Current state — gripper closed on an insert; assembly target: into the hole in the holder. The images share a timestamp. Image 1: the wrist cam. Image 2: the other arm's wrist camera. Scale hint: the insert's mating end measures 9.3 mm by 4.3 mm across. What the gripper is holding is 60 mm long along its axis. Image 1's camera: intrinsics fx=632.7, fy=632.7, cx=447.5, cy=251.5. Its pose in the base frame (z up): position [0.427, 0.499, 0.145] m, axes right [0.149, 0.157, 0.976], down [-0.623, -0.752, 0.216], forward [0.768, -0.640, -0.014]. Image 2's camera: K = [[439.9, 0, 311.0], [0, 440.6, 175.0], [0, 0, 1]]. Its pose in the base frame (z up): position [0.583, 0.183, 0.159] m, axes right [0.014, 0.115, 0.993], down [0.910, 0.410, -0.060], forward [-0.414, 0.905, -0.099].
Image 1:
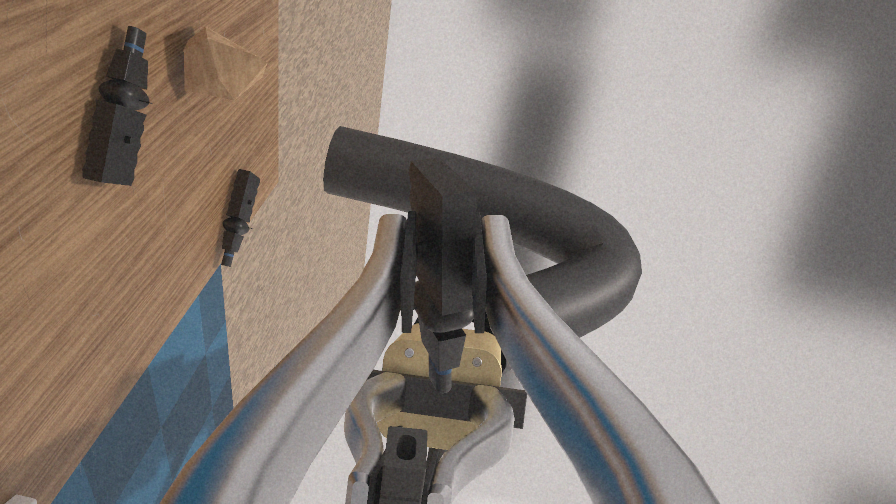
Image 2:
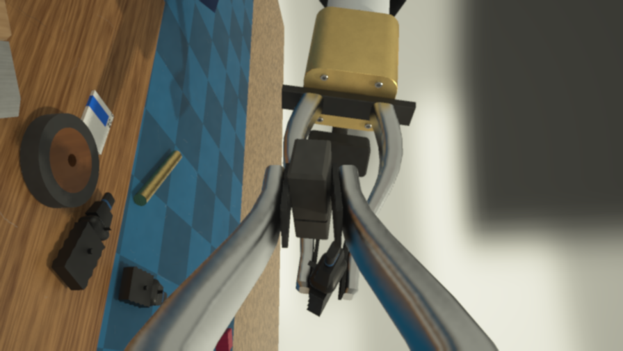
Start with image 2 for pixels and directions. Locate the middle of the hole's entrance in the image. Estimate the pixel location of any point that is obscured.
(314, 219)
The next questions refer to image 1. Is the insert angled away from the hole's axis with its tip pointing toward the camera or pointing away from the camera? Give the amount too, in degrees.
away, 6.1°
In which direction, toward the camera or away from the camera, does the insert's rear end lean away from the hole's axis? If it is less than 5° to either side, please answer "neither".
toward
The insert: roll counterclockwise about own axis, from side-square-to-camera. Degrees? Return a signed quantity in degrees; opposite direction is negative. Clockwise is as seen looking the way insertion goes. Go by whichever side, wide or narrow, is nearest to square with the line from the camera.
20.7
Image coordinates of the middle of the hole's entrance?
(406, 447)
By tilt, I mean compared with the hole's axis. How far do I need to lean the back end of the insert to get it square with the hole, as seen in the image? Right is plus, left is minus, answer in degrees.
6.6°
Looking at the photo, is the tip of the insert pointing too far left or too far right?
It's pointing too far right.
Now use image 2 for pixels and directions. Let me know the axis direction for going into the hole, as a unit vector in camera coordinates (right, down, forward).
[-0.05, -0.65, -0.76]
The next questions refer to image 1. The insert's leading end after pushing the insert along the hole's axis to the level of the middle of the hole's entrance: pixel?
(428, 458)
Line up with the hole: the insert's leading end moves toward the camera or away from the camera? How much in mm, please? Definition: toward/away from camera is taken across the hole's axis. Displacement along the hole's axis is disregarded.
away, 3.2 mm
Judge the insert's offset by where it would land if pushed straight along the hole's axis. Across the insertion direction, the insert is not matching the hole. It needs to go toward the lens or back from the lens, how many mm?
Back from the lens, 3.2 mm.
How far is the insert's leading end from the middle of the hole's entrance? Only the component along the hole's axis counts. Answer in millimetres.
26.2 mm
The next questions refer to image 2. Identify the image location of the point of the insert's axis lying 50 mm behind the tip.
(324, 290)
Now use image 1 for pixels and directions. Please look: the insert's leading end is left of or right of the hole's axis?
right
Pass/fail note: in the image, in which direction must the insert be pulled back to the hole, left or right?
Left
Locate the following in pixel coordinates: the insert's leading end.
(439, 382)
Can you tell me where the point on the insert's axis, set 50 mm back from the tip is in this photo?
(440, 214)
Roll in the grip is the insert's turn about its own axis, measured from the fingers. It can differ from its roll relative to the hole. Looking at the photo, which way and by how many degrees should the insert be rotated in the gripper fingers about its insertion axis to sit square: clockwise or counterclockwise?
clockwise, 21.0°
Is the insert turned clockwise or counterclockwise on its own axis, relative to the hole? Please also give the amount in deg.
counterclockwise, 21.0°
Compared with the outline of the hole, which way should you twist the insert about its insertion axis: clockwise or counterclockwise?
Twist it clockwise.
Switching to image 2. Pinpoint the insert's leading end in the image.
(333, 249)
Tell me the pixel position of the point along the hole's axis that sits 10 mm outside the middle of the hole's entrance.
(315, 234)
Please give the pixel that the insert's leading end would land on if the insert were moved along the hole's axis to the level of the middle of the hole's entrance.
(332, 212)
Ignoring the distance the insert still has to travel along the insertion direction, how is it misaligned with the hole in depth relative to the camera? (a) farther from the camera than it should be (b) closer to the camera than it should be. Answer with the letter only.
a
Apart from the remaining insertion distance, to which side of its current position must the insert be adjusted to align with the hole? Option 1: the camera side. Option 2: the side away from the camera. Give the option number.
1
